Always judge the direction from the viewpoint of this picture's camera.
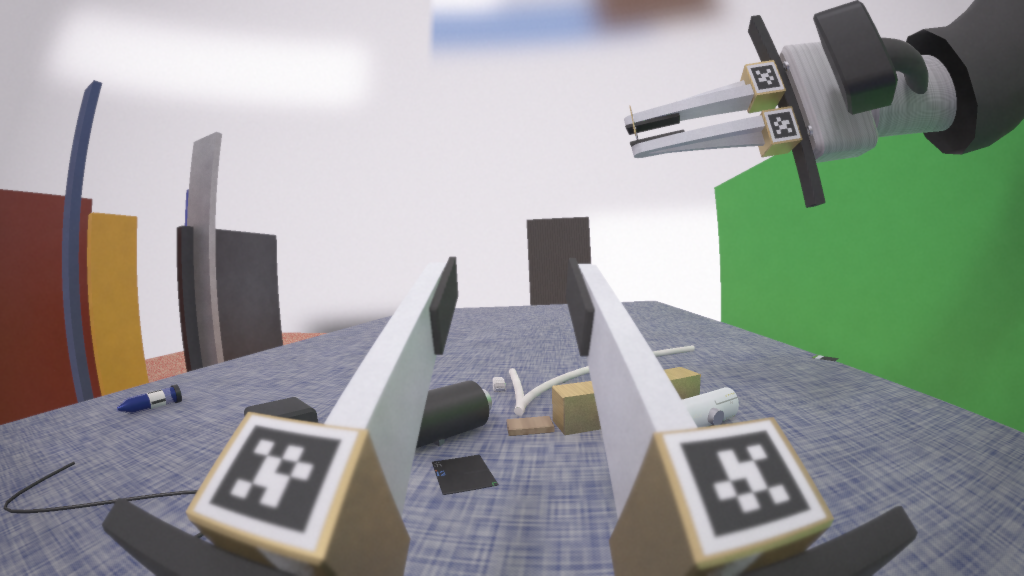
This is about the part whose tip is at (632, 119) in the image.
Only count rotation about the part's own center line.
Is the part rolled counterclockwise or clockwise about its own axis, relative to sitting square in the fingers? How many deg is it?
clockwise, 5°
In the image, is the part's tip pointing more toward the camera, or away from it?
toward
